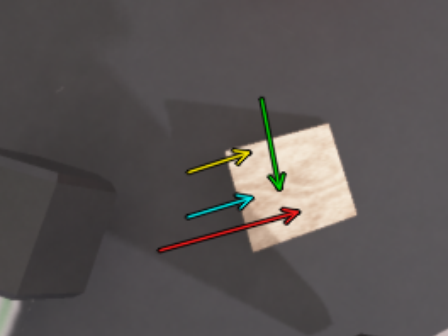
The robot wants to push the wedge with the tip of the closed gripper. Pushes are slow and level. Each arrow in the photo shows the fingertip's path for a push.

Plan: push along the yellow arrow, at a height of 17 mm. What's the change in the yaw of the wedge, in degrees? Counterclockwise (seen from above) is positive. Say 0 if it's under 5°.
-23
